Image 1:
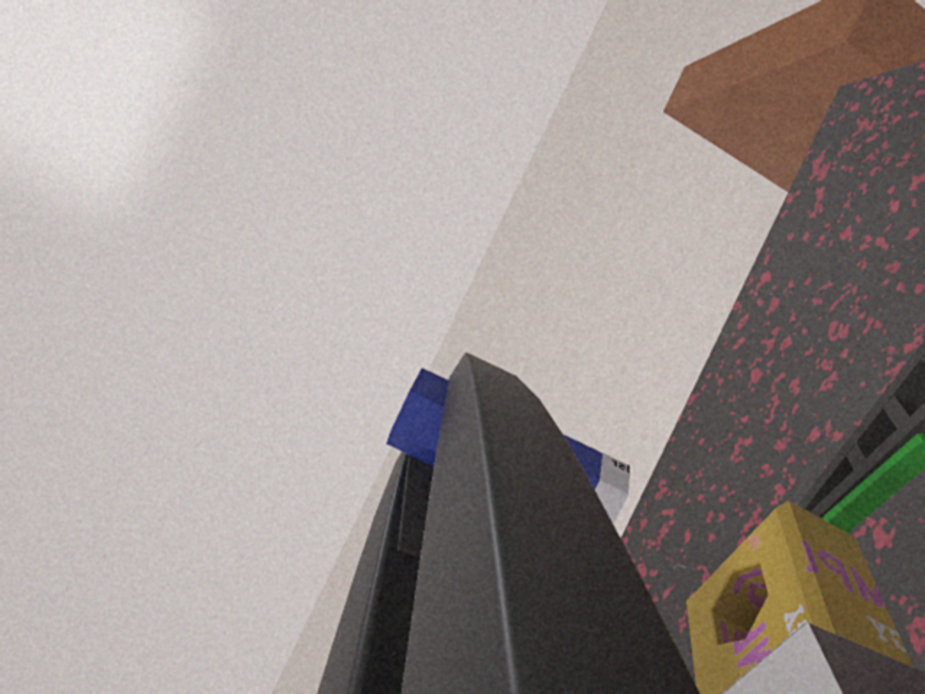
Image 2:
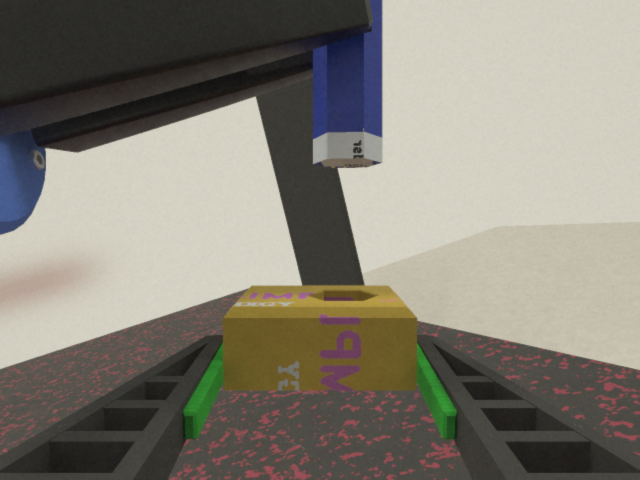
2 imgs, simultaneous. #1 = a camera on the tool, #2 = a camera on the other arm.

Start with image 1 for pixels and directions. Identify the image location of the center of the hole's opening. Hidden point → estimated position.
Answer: [737, 603]
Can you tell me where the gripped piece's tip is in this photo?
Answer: [611, 503]
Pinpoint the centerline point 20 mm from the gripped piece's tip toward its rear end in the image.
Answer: [505, 453]
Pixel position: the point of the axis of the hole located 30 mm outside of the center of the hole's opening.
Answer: [589, 521]
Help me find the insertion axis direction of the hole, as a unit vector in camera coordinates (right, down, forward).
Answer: [0.87, 0.49, 0.04]
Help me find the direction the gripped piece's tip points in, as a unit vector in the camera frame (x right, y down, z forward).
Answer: [0.90, 0.43, 0.01]
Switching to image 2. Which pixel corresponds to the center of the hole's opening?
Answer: [342, 294]
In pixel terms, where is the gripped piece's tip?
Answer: [347, 163]
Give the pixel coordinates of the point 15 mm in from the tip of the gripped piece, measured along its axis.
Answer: [347, 91]
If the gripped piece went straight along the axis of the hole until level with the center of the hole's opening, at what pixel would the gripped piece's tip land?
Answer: [347, 298]
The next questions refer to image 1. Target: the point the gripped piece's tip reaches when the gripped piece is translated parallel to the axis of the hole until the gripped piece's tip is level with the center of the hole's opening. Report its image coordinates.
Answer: [754, 582]
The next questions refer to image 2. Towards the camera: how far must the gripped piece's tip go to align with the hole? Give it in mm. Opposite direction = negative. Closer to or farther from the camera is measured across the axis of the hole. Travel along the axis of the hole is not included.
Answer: -4.8
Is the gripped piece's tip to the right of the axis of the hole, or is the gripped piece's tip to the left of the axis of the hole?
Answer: right
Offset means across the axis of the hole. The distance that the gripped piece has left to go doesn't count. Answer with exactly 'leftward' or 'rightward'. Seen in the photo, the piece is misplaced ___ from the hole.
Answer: rightward
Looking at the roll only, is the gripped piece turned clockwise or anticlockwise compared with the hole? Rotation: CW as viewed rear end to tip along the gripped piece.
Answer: clockwise
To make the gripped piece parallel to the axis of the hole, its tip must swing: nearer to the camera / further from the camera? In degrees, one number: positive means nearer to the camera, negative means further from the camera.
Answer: -4
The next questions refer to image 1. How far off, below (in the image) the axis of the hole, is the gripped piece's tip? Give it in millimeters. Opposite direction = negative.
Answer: -4.5
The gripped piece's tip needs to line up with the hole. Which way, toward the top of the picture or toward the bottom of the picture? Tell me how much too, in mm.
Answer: 4.5 mm down
